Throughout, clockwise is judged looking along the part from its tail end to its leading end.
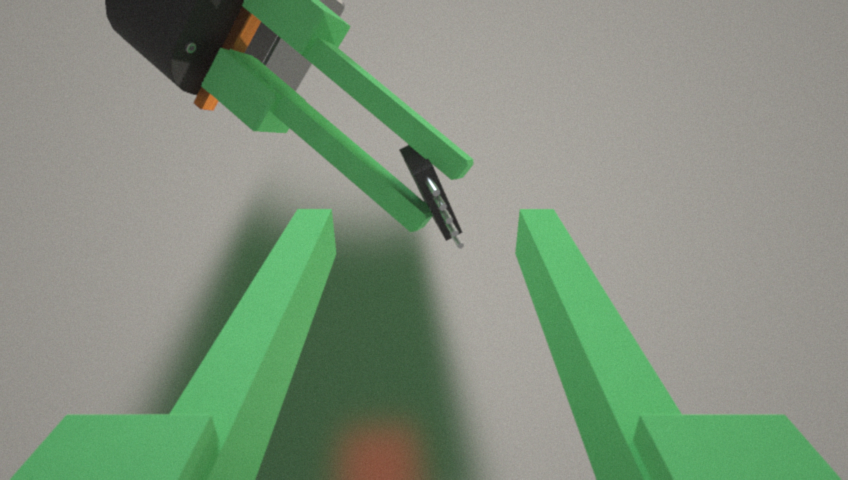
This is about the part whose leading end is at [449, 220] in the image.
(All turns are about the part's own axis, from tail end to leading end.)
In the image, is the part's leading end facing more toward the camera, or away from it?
Toward
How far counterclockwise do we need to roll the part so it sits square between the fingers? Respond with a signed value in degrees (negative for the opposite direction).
-29.9
